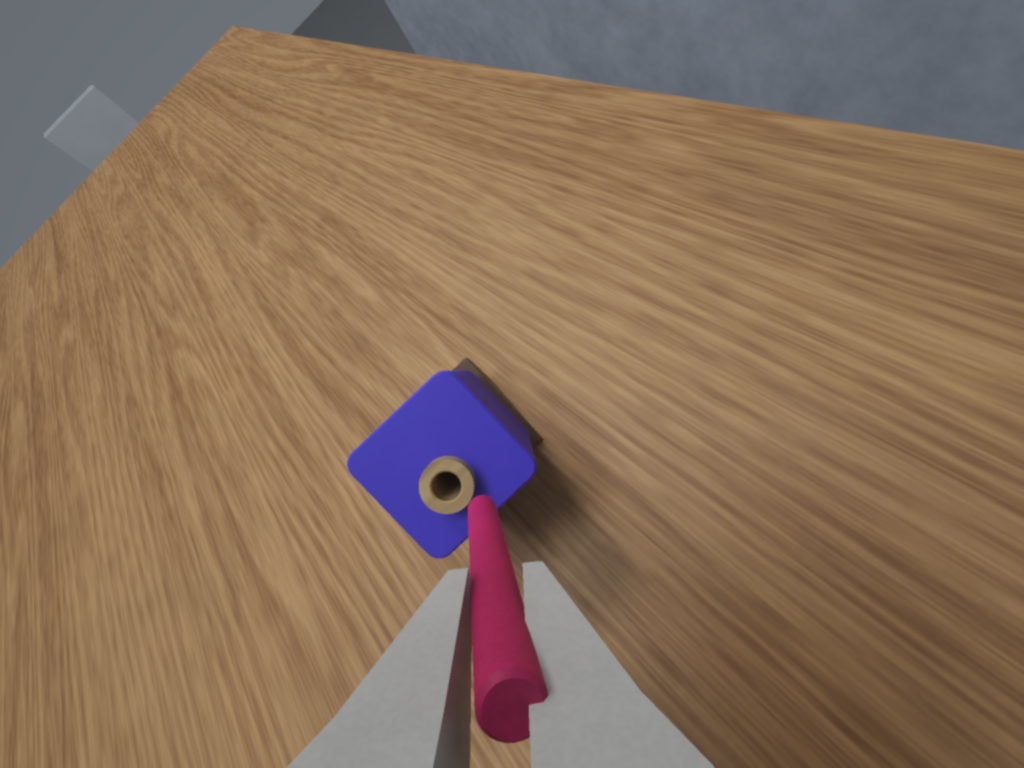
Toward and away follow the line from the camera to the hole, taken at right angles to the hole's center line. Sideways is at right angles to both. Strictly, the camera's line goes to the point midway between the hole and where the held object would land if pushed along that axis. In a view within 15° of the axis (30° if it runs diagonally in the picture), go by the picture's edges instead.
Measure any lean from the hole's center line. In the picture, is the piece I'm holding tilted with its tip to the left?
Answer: Yes
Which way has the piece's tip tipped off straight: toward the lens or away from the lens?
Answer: Away from the lens, by 5°.
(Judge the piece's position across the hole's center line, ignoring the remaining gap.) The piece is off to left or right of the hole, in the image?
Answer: Right
